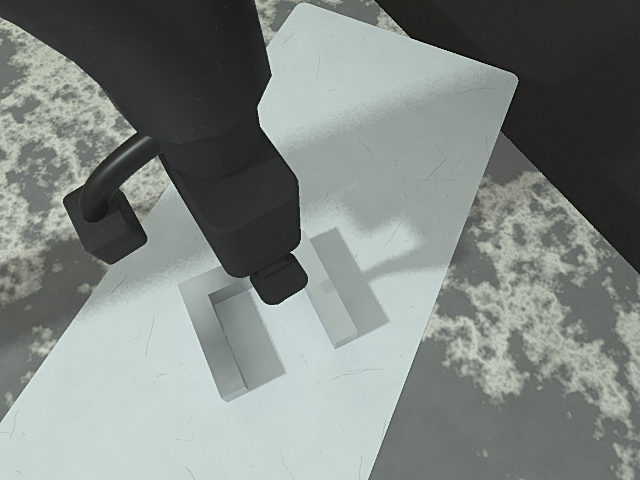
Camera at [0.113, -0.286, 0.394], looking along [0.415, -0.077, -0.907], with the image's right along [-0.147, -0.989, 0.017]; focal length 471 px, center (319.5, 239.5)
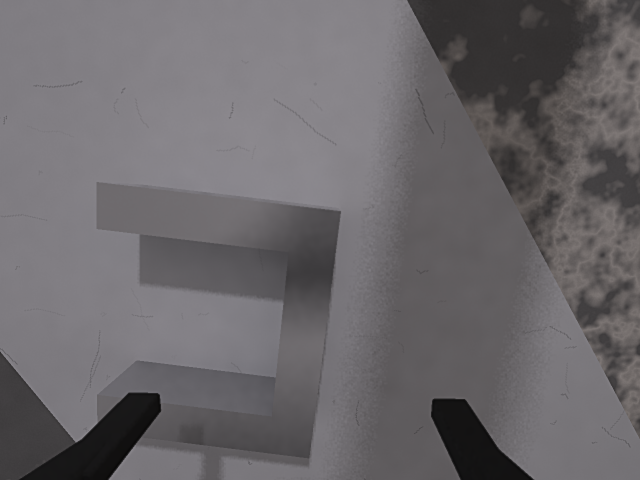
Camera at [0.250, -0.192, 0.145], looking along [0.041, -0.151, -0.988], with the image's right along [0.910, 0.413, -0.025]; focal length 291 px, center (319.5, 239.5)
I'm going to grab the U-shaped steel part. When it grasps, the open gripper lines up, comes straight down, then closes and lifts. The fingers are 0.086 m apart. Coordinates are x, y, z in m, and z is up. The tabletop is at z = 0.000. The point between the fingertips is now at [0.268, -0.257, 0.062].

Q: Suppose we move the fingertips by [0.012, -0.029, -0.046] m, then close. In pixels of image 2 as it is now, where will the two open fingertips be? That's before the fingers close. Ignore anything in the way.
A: [216, 392] and [391, 396]

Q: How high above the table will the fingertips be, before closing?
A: 0.016 m

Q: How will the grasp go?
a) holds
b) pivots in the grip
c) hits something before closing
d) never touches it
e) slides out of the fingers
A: c
